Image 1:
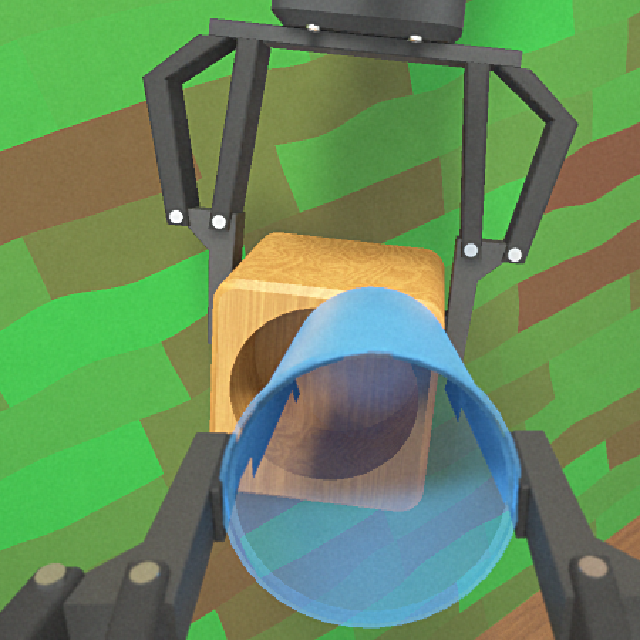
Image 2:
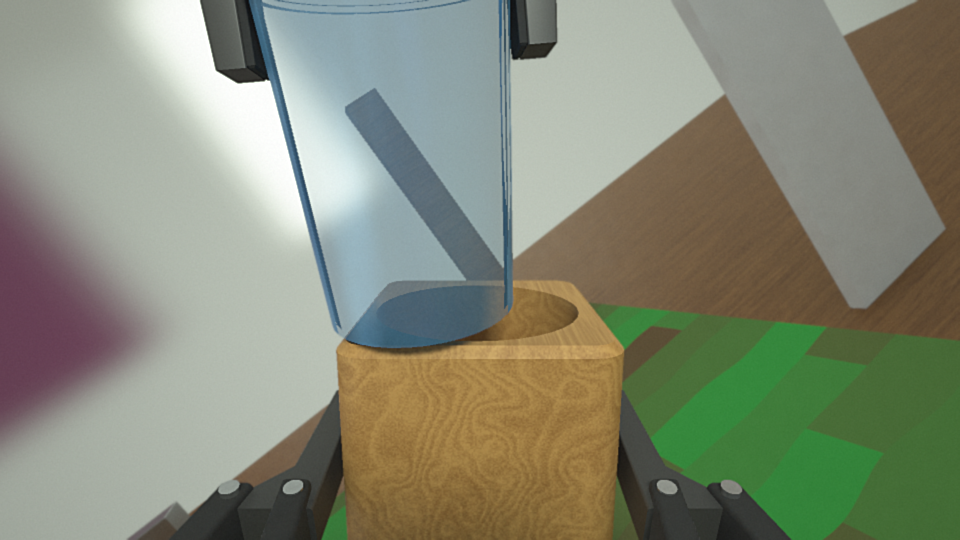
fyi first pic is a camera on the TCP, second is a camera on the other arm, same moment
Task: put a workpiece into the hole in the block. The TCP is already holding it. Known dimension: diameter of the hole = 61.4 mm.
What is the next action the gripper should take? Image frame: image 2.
Swing the workpiece's tail end 5° right and 7° farther from the camera, pivoting on its tip. Shift the workpiece 15.7 mm right and 14.7 mm farther from the camera. Then slide it straight in.
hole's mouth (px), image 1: (323, 397)
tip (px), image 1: (371, 365)
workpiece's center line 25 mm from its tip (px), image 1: (371, 394)
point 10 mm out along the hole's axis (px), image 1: (318, 412)
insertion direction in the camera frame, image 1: [0.06, -0.29, 0.95]
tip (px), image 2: (423, 306)
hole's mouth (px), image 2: (477, 308)
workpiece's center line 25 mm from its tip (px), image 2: (412, 218)
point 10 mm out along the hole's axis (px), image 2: (477, 276)
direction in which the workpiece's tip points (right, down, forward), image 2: [0.08, 0.94, 0.32]
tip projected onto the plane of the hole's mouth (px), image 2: (424, 323)
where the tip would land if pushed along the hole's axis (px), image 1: (373, 358)
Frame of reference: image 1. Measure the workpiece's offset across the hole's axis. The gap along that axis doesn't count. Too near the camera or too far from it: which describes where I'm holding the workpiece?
Too near the camera.
